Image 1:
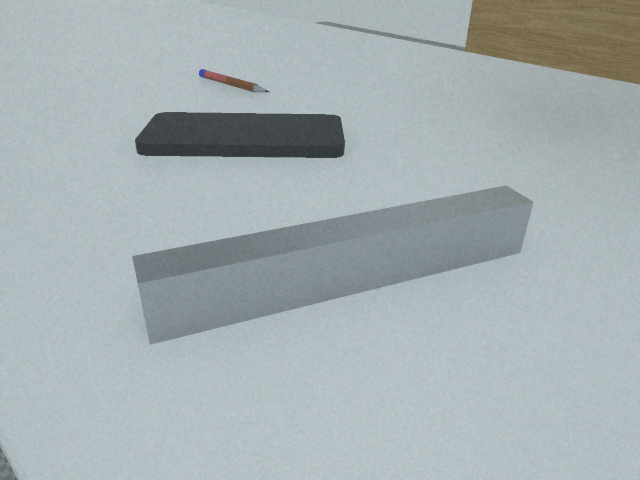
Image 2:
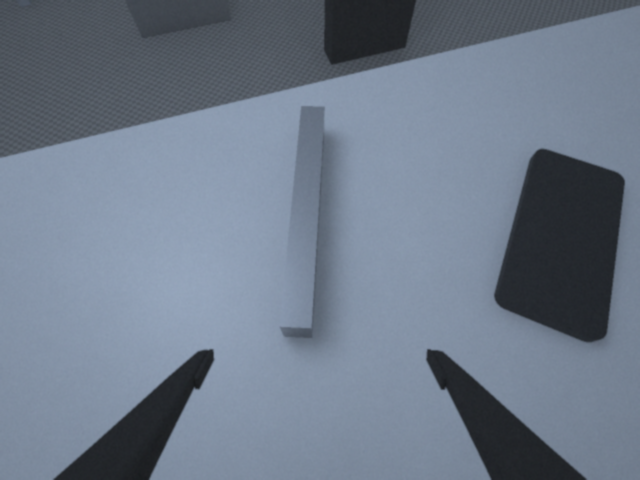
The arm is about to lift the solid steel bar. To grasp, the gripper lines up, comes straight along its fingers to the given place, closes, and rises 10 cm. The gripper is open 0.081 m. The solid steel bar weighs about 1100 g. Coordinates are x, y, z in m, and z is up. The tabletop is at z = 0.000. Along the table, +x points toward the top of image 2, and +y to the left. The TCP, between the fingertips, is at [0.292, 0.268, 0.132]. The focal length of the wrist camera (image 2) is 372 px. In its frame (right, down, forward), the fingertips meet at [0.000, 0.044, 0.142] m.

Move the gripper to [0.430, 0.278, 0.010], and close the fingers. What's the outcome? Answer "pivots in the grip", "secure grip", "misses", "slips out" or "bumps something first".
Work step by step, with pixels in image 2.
Open fingertips: [259, 209] and [356, 209]
Their height above the table: 0.010 m
Way in: clear.
The fingers overlap it by 0.031 m from their tips.
Width at the pads: 0.021 m
Once gripped, the pads press on it head-on.
Weight: about 1100 g
Center of mass: [306, 210]
The pads can hold that.
Answer: secure grip

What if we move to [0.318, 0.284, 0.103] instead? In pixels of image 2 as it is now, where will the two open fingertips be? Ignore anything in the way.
[202, 307] and [370, 307]

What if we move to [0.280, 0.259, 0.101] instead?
[247, 394] and [430, 394]

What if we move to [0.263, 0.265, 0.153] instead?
[194, 441] and [467, 441]

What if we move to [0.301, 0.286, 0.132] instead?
[171, 329] and [377, 330]
